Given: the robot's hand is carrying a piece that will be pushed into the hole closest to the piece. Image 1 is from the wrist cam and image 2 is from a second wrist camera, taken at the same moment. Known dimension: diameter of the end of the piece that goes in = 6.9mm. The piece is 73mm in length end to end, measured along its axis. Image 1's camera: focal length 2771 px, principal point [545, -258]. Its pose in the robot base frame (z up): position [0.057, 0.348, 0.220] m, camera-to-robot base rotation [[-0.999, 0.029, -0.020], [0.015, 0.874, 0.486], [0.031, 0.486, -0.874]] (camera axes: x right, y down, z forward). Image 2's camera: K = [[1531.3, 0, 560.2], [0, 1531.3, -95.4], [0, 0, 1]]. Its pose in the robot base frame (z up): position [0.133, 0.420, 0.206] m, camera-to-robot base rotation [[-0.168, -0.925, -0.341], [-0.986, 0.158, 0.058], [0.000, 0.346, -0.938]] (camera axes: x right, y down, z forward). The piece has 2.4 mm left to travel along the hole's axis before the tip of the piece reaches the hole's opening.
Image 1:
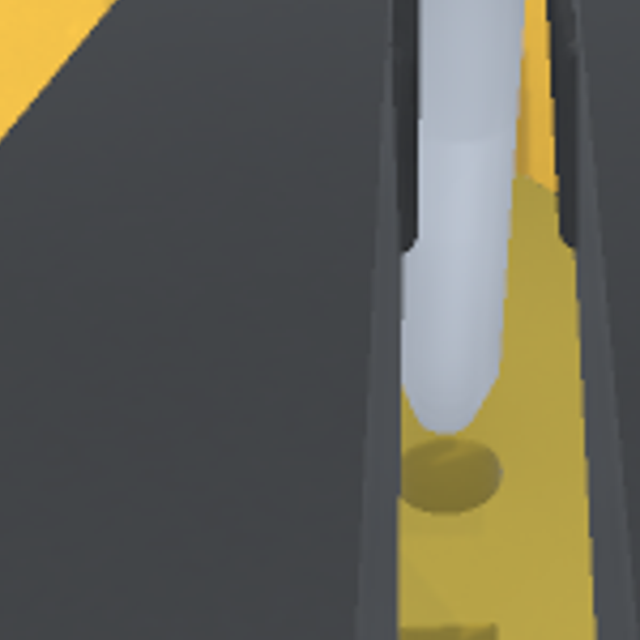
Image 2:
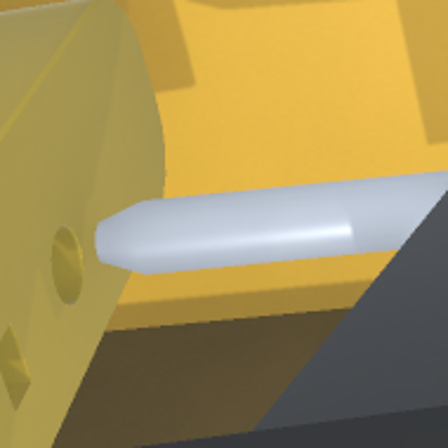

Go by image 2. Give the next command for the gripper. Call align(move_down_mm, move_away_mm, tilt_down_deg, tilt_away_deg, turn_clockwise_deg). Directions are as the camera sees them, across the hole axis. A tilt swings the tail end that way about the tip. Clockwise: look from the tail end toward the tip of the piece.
align(1.7, -2.6, -3, -4, 0)
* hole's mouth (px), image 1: [447, 474]
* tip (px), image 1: [444, 413]
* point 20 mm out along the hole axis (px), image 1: [437, 235]
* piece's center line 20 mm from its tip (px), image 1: [459, 166]
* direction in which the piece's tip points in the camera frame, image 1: [-0.06, 0.89, 0.45]
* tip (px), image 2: [101, 241]
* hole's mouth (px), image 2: [67, 265]
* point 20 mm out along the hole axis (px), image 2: [276, 233]
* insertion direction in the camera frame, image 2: [-0.99, 0.16, 0.06]
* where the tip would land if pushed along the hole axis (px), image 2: [77, 245]
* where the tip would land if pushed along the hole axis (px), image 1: [445, 441]
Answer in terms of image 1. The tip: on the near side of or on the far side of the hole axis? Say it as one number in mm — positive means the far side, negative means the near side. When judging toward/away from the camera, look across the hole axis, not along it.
3.1
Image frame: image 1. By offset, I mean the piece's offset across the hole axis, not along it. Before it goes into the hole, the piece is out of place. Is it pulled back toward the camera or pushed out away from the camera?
Pushed out
